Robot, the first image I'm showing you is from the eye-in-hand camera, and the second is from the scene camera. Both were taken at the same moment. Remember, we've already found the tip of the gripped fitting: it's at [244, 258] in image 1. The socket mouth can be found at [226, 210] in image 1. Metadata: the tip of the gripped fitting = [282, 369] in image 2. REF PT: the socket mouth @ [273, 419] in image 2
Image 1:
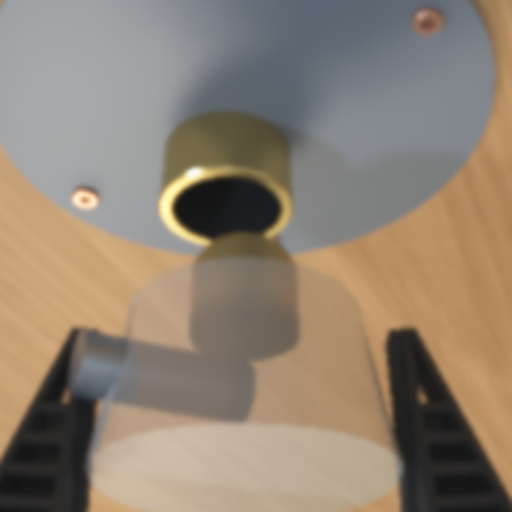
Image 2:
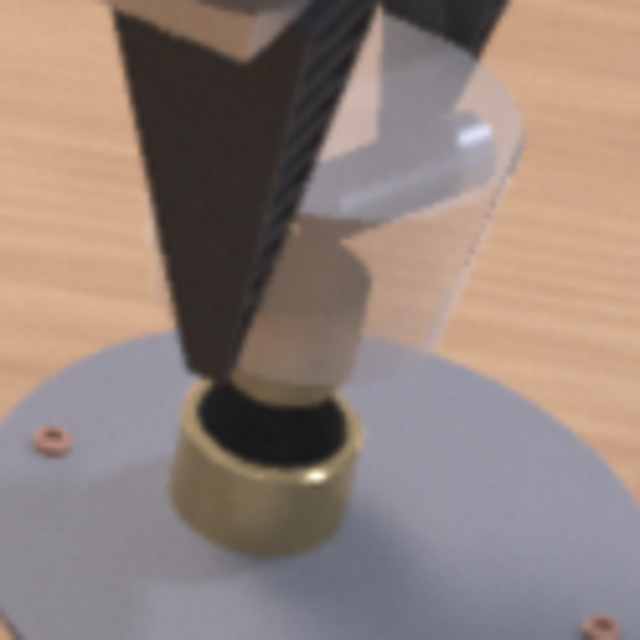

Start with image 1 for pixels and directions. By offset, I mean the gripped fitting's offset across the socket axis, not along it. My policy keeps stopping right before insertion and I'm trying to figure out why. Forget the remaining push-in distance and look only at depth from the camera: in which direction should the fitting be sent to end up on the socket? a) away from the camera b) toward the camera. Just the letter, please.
a
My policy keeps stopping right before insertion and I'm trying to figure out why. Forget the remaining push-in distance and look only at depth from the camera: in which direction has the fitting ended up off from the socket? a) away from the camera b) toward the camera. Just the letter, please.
b
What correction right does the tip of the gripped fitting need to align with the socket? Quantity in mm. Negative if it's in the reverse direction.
-3.2
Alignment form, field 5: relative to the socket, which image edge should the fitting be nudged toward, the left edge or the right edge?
Left edge
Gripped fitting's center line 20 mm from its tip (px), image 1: [244, 367]
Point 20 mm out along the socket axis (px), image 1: [224, 310]
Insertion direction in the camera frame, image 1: [-0.02, -0.74, 0.67]
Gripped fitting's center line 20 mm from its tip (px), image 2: [308, 237]
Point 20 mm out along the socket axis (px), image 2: [298, 292]
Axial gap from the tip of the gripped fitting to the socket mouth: 10.6 mm
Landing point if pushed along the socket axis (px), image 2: [269, 435]
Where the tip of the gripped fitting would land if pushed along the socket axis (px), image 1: [244, 206]
